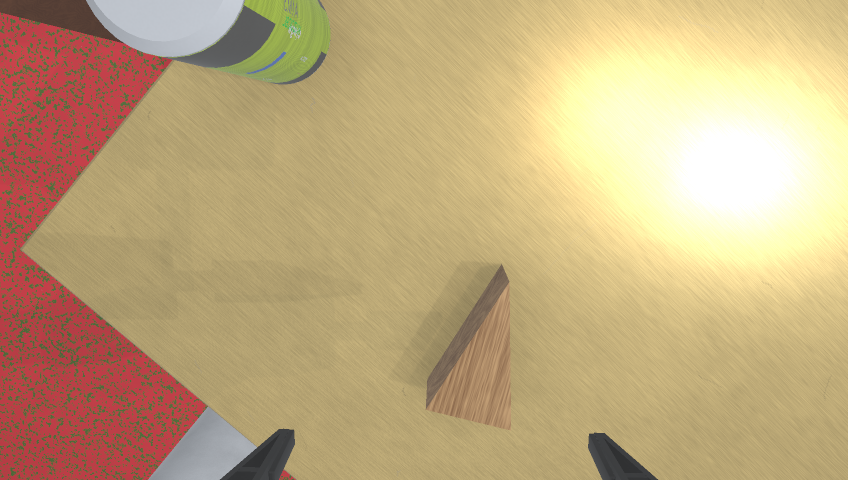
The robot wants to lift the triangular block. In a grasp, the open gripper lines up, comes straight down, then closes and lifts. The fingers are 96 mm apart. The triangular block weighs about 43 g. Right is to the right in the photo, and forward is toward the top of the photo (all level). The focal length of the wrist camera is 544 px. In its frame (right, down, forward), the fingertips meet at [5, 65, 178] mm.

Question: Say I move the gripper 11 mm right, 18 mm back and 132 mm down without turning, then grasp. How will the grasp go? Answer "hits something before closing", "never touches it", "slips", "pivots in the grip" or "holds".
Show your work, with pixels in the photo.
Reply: Open fingertips: [376, 335] and [544, 336]
Their height above the table: 13 mm
Way in: clear.
The fingers overlap it by 23 mm from their tips.
Width at the pads: 24 mm
Once gripped, the pads press on it about 15° from head-on.
Weight: about 43 g
Center of mass: [479, 361], 13 mm horizontally from the middle of where it's gripped
The pads can hold that.
Answer: holds

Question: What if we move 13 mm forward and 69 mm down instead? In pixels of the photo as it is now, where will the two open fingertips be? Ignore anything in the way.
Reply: [333, 322] and [548, 324]

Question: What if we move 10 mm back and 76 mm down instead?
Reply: [338, 365] and [543, 367]

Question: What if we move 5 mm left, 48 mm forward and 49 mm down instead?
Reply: [308, 258] and [550, 259]
